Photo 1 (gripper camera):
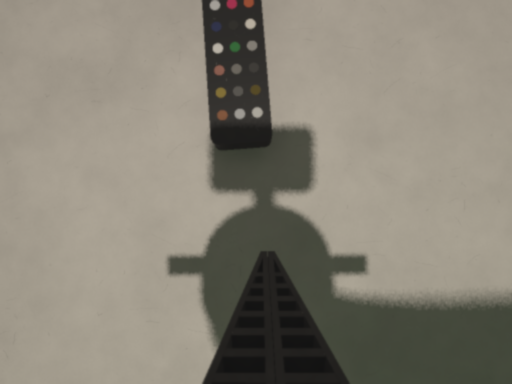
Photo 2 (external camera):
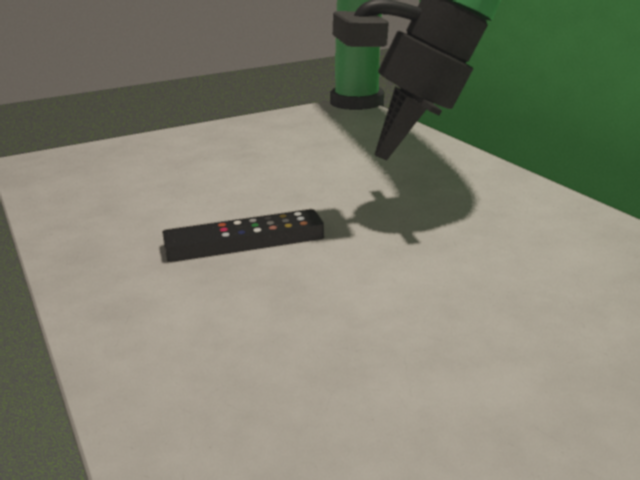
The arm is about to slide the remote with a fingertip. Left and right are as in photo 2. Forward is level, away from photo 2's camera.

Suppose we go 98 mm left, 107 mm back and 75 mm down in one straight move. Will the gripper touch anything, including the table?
Yes.
